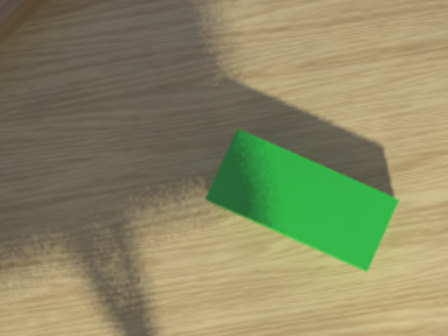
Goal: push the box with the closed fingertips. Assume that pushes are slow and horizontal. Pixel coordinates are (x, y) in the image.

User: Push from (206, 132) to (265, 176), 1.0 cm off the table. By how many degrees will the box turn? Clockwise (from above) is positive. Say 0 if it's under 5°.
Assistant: 0

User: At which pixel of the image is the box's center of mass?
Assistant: (303, 201)

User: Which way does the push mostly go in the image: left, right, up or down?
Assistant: right
